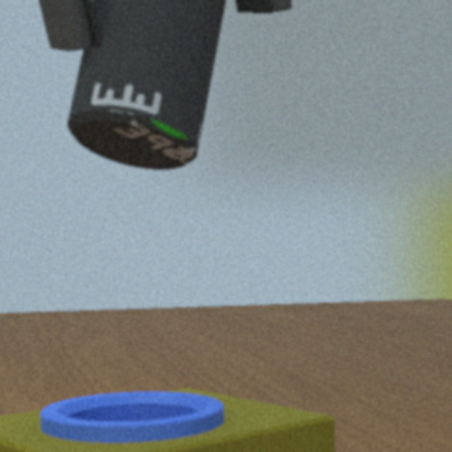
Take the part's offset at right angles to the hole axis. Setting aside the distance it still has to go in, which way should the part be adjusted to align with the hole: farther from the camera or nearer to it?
Farther
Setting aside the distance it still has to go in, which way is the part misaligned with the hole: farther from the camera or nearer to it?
Nearer
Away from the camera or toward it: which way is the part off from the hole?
toward
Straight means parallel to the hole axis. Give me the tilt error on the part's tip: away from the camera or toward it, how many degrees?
Toward the camera, 17°
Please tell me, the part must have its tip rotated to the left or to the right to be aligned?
To the right.
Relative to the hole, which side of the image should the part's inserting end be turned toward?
Right
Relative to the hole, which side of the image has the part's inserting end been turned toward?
Left
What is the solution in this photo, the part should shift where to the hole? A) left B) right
A
